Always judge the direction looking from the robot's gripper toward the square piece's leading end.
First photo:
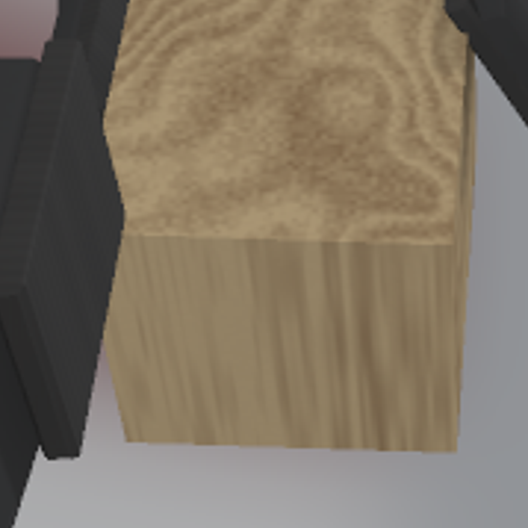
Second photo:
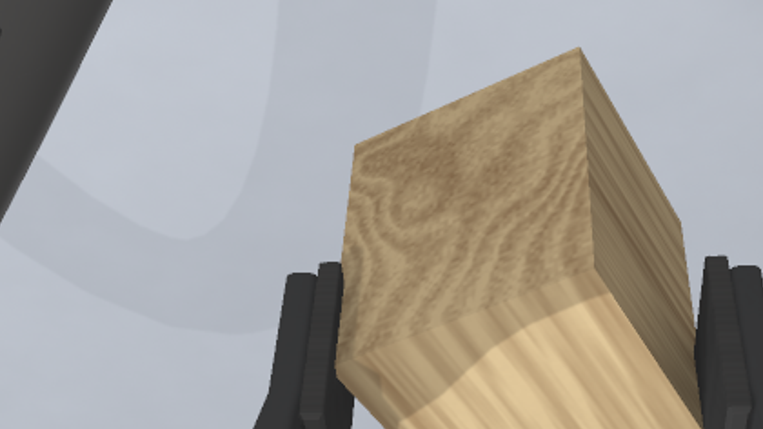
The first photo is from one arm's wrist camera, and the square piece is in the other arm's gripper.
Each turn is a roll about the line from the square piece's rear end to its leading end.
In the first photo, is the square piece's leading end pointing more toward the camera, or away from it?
toward

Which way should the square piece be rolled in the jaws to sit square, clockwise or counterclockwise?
clockwise

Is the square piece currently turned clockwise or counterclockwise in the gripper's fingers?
counterclockwise
